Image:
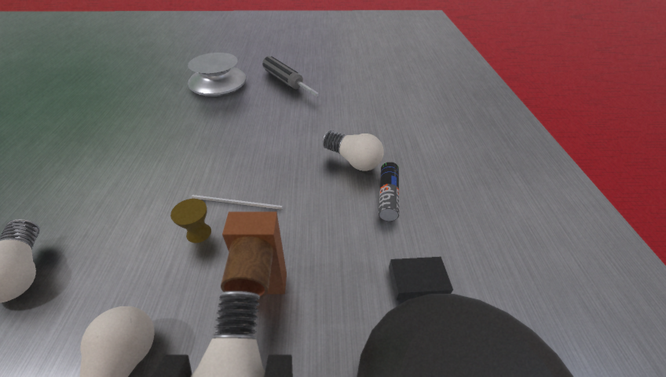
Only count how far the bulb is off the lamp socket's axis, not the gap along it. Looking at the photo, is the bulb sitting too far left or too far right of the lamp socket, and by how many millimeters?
Too far left, 1.3 mm
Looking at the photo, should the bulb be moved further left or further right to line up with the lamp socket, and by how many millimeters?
Further right, 1.3 mm
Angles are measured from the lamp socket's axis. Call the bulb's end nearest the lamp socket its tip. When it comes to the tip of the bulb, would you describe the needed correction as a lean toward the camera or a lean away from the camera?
Away
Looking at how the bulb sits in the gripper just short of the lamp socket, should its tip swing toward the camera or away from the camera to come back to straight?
Its tip should swing 16.0° away from the camera.
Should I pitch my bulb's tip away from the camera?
Yes.
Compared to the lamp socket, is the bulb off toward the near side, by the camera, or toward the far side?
Toward the near side, 4.7 mm.
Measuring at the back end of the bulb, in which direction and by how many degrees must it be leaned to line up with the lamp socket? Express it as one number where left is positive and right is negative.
+3.9°
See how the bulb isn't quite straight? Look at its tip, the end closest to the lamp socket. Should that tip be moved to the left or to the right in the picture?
Right
